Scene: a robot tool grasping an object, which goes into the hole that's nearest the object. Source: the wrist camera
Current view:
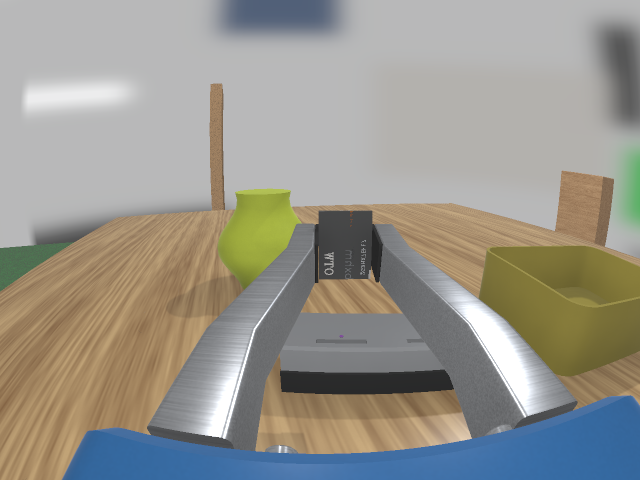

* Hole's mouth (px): (341, 341)
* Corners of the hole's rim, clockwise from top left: (316, 339), (366, 339), (367, 343), (315, 342)
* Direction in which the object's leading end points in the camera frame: [0.01, 0.97, 0.25]
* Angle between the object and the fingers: 99.5°
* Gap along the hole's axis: 3.30 cm
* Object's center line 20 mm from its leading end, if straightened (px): (346, 237)
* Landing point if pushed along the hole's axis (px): (342, 338)

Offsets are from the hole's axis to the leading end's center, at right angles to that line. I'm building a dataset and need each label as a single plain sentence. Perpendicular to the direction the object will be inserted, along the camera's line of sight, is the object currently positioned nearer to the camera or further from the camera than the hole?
It is positioned further from the camera.

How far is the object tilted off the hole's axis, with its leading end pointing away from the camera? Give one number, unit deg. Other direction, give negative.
0.0

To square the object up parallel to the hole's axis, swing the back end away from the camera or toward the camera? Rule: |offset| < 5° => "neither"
neither
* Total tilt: 1.0°
